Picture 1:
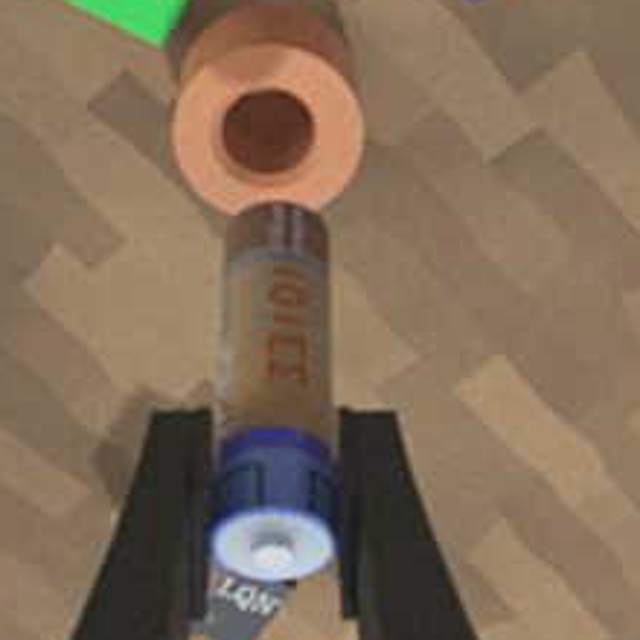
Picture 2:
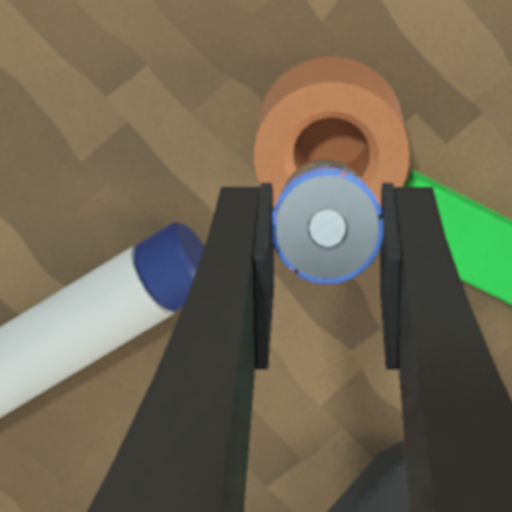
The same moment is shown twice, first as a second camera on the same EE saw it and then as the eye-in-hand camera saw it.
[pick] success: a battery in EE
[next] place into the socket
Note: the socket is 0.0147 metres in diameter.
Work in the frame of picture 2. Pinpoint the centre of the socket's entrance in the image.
(331, 157)

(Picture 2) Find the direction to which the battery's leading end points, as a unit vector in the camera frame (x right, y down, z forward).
[-0.01, 0.05, 1.00]

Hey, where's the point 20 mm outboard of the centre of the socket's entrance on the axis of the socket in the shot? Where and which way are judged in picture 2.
(332, 194)

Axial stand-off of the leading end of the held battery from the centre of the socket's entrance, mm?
30 mm

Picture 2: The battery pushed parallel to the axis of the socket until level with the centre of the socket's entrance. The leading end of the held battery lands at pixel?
(324, 146)

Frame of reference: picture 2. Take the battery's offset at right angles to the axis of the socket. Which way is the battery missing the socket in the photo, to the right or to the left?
It's missing it to the left.

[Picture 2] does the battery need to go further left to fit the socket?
no

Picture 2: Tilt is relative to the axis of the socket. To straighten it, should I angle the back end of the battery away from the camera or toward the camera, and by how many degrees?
Away from the camera, 17.1 degrees

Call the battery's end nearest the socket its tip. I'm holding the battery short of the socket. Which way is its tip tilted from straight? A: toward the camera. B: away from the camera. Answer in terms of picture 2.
B

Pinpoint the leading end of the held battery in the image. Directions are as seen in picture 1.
(277, 236)

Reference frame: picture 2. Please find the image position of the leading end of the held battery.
(324, 202)

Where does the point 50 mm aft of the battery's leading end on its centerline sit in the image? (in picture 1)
(273, 547)

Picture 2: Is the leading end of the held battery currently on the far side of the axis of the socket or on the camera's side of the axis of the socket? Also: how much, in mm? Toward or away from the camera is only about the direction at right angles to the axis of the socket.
Camera's side, 2 mm

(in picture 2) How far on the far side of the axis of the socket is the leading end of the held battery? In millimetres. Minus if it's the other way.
-2

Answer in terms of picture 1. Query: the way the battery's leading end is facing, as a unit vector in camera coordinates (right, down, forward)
[0.01, -0.71, 0.71]

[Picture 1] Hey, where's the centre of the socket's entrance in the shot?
(268, 135)

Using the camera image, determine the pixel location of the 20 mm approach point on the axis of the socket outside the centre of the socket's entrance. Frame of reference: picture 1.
(267, 191)

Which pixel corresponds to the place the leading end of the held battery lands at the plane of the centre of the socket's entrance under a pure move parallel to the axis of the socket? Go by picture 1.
(277, 149)
